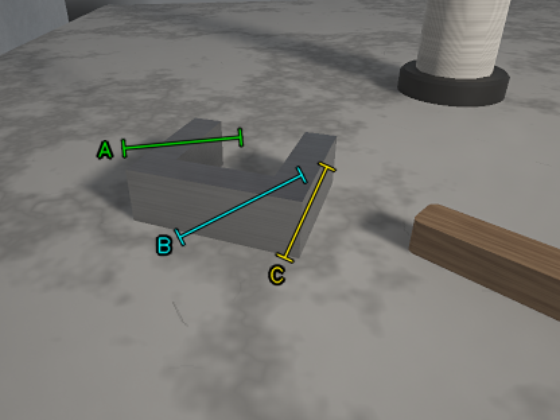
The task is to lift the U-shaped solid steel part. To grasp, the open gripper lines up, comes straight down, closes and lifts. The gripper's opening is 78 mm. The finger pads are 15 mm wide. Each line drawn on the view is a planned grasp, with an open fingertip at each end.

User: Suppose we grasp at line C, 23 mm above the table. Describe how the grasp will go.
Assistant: A finger hits the U-shaped solid steel part on the way in.
